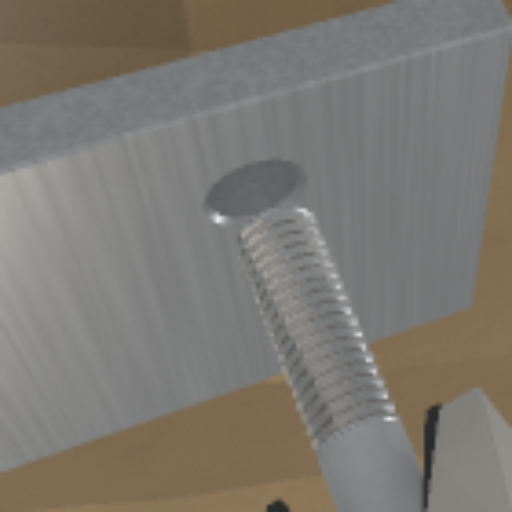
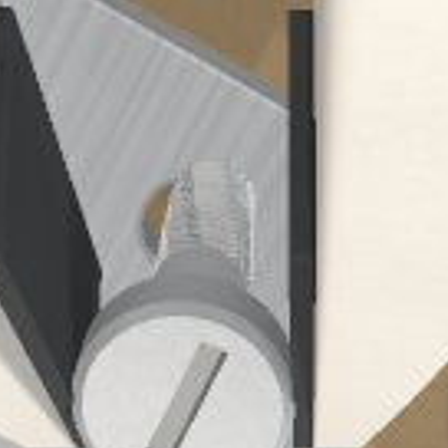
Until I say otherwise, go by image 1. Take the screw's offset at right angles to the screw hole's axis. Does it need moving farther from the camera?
Yes.
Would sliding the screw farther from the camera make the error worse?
No
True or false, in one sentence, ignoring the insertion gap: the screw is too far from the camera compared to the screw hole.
False, it is not too far from the camera.
